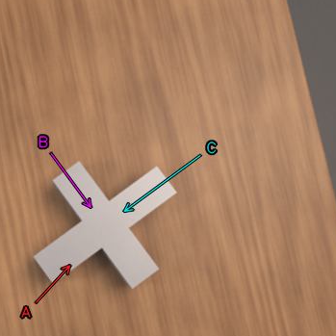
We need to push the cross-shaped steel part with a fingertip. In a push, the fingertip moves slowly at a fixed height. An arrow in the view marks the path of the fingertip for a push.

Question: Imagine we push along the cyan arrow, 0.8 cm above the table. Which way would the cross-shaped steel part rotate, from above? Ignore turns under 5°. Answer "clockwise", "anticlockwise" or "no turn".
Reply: no turn
